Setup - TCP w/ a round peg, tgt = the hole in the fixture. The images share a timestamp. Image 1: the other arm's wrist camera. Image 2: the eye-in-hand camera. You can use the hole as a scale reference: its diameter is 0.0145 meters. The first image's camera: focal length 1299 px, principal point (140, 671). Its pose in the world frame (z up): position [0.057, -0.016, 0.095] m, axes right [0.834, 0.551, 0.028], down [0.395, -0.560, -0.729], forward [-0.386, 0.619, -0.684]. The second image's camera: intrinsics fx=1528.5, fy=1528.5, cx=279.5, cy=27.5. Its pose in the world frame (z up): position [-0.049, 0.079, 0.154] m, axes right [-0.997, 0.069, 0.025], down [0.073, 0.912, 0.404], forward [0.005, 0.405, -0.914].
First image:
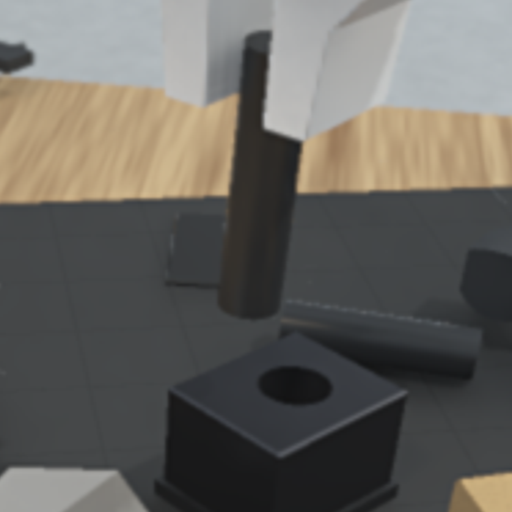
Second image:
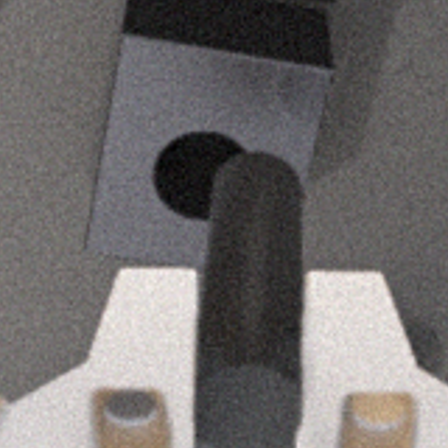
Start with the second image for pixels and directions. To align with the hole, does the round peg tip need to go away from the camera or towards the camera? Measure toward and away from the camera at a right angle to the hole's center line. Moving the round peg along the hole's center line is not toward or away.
Away
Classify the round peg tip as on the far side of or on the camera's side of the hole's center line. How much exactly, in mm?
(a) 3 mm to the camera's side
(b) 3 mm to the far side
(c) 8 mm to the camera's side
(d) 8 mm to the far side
c
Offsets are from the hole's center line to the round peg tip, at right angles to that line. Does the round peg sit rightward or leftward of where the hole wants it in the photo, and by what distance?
Rightward, 7 mm
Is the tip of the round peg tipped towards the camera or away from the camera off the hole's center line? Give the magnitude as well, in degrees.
0°
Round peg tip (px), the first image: (248, 303)
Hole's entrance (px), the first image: (294, 385)
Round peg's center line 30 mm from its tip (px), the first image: (268, 138)
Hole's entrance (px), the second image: (203, 176)
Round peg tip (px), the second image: (257, 191)
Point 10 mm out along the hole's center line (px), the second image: (202, 212)
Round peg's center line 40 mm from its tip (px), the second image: (248, 381)
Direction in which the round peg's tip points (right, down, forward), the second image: [0.01, -0.40, 0.92]
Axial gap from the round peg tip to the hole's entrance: 17 mm
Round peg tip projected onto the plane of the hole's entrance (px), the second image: (255, 128)
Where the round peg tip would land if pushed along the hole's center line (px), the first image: (240, 388)
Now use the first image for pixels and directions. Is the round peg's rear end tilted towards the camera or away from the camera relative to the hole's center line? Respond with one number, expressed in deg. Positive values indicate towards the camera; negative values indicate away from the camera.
1
